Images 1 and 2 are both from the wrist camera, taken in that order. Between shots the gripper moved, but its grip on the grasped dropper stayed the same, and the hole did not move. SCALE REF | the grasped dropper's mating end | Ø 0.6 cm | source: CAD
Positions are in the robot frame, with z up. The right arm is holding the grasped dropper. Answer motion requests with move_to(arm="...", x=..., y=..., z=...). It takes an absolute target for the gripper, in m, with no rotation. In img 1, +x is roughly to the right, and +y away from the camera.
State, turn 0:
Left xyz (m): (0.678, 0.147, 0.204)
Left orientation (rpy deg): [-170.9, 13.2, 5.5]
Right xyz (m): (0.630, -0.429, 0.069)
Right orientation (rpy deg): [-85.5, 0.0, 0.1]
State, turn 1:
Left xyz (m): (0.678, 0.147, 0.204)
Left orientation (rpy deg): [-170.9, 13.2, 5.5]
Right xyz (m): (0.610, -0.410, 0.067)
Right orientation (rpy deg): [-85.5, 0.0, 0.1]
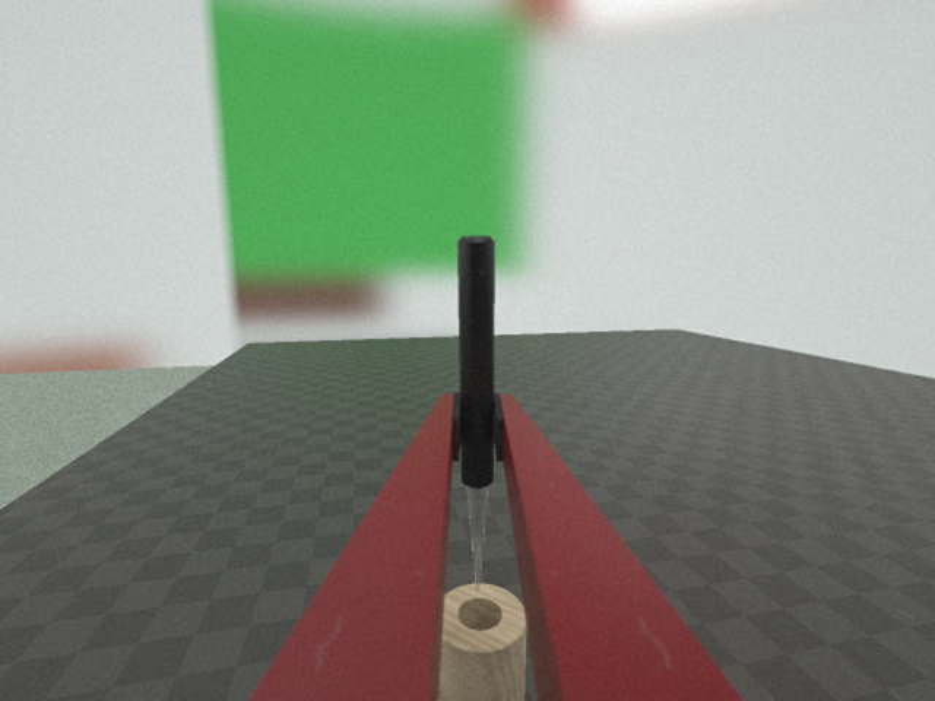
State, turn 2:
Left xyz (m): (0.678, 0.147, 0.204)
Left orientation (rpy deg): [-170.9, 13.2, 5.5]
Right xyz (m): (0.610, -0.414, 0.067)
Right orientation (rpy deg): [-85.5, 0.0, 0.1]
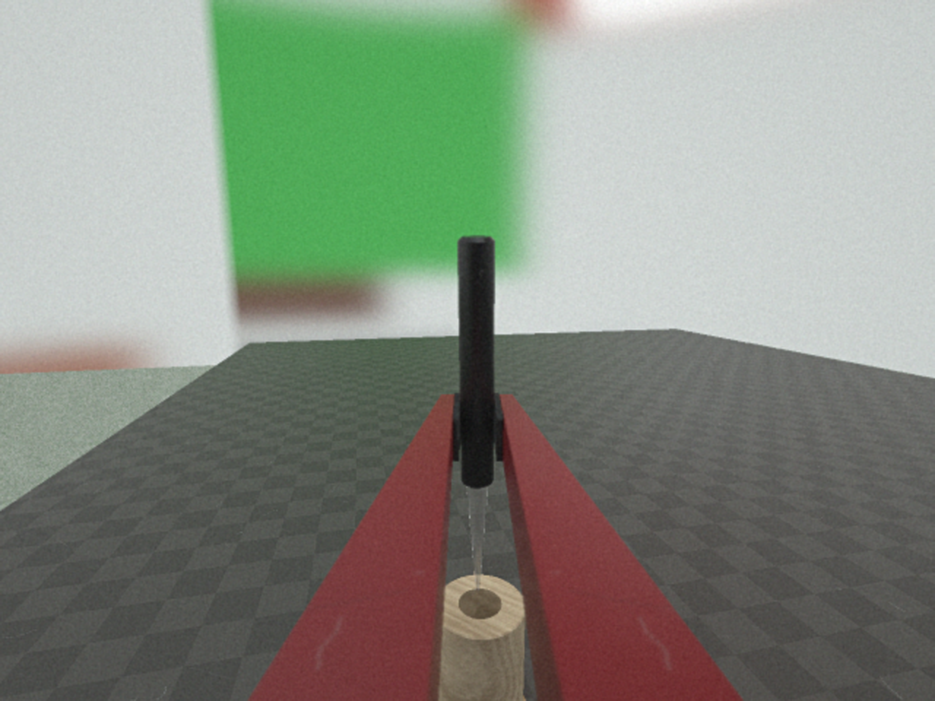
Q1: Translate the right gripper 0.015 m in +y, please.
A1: move_to(arm="right", x=0.610, y=-0.399, z=0.067)
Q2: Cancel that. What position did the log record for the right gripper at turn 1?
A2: (0.610, -0.410, 0.067)
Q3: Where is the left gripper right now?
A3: (0.678, 0.147, 0.204)
